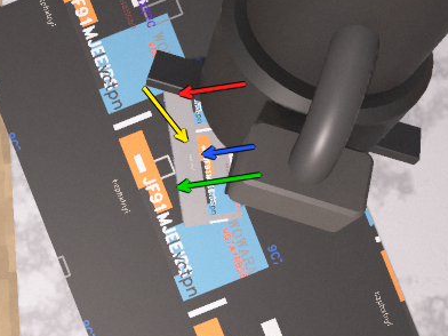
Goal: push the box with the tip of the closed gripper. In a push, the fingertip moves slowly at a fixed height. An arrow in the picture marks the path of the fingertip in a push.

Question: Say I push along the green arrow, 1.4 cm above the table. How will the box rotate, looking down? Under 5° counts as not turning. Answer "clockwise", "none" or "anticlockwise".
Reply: clockwise
